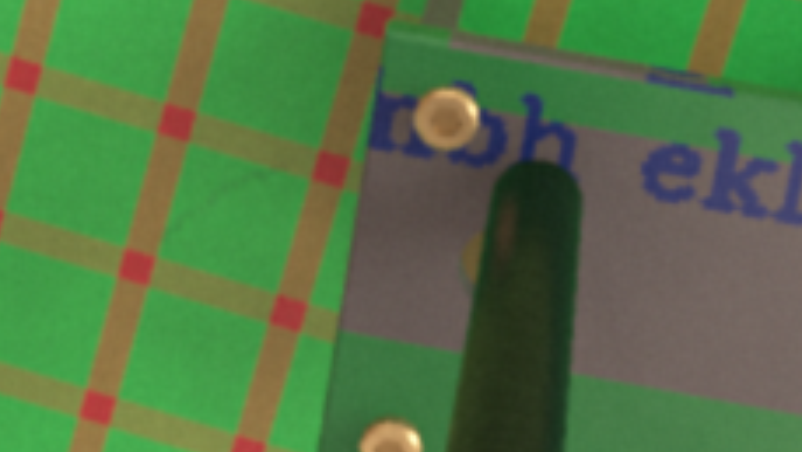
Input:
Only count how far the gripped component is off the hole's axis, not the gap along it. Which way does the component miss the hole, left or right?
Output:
right
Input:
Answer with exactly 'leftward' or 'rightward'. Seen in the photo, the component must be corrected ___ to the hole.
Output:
leftward
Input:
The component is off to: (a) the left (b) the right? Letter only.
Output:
b
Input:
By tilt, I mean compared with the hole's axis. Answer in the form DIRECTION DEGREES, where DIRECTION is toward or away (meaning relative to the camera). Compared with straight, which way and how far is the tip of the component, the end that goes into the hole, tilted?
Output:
toward 4
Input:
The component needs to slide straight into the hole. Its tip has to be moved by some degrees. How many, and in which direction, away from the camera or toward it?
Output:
4 degrees, away from the camera.
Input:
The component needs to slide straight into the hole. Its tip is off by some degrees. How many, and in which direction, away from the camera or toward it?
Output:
4 degrees, toward the camera.
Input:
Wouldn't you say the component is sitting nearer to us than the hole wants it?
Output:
Yes
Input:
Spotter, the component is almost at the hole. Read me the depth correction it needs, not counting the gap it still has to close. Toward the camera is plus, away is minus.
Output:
-5.9 mm
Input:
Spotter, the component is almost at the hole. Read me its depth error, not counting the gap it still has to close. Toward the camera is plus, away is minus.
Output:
+5.9 mm
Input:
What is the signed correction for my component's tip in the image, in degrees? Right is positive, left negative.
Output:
-2°
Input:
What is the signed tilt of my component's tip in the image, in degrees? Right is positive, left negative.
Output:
2°
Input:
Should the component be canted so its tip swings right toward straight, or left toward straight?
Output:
Left
